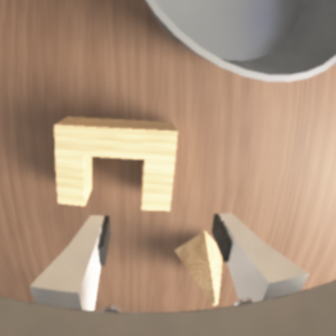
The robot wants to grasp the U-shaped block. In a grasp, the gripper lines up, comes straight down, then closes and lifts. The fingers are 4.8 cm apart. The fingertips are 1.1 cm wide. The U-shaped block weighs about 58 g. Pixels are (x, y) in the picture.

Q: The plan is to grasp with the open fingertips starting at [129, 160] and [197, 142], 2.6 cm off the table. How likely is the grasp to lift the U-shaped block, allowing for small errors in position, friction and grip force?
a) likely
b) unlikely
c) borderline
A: c
